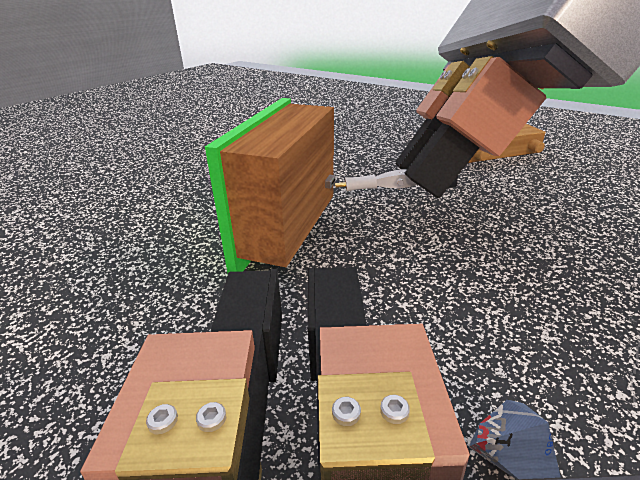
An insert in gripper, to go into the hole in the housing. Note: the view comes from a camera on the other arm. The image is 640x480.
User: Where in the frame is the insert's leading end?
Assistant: x=335, y=185
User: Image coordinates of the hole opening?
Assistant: x=333, y=181
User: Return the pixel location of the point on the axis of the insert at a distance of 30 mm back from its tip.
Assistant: x=392, y=179
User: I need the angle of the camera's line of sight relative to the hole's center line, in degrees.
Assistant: 75 degrees
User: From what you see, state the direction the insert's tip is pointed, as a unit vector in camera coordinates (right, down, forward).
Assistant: [-0.99, 0.10, 0.03]
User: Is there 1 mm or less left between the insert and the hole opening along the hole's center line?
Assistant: yes
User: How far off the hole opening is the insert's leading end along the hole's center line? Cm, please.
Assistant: 0.1 cm
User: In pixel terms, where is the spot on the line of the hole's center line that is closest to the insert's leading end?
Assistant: x=335, y=182
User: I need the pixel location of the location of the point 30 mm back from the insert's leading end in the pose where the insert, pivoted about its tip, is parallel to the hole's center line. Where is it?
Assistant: x=392, y=193
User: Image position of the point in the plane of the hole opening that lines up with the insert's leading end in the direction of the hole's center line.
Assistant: x=333, y=185
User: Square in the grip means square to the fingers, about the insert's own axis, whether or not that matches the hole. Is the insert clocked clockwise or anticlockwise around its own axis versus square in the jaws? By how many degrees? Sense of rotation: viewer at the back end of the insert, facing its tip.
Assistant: Hard to tell from this view: somewhere between 9 degrees clockwise and 35 degrees anticlockwise. I'd look again from closer, or from another side.
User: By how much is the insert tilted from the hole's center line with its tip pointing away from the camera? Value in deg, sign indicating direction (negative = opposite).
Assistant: -16
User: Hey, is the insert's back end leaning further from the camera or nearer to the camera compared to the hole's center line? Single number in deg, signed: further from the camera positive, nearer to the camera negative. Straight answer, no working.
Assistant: 16
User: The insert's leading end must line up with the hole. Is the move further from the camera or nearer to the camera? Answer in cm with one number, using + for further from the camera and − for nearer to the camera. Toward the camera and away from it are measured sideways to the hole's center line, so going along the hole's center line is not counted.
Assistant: -0.1
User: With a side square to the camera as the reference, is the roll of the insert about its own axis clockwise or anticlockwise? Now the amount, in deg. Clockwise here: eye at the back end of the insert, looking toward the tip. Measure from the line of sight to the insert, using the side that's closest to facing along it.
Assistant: Can't tell exactly from this view: somewhere between 3 degrees clockwise and 42 degrees anticlockwise. A closer look or another angle would help.
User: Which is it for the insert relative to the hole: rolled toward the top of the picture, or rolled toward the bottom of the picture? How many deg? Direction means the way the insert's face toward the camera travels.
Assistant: Unclear from this view: somewhere between 23 degrees up and 21 degrees down. A closer look or another angle would help.
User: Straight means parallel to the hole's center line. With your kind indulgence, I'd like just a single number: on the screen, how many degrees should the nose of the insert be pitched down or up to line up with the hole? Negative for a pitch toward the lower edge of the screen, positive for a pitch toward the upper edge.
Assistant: +13°
